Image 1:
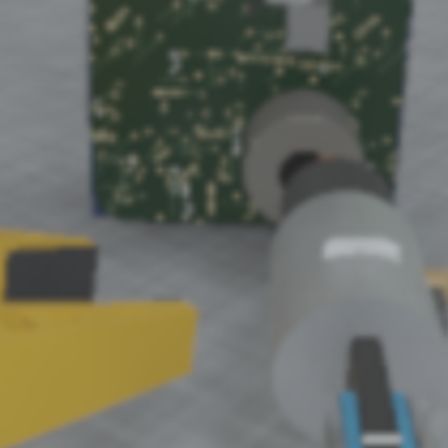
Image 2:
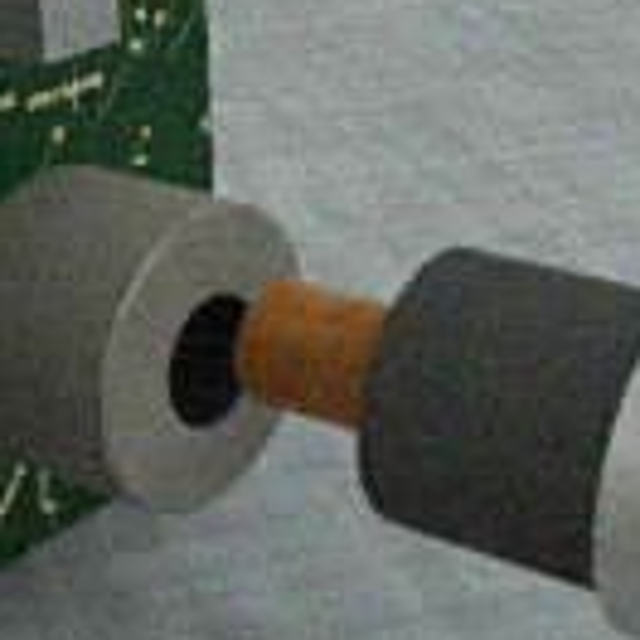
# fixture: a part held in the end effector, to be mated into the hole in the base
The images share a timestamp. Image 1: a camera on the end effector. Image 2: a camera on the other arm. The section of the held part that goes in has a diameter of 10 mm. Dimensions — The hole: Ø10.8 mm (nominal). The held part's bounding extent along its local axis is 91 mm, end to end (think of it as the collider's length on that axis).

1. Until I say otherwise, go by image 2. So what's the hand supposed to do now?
Move the part 2.9 mm toward the bottom of the picture and 4.3 mm toward the viewer. Then guide it straight in.
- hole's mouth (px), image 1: (304,174)
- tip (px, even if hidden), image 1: (330,177)
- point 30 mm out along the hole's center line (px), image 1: (311,242)
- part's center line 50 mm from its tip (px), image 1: (351,305)
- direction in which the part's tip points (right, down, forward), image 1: [-0.07, -0.44, 0.90]
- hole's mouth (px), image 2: (213,360)
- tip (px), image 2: (272,339)
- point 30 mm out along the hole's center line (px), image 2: (558,465)
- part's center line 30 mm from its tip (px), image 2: (618,439)
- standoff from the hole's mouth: 1.8 mm
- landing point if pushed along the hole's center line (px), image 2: (254,334)
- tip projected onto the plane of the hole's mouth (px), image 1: (330,174)
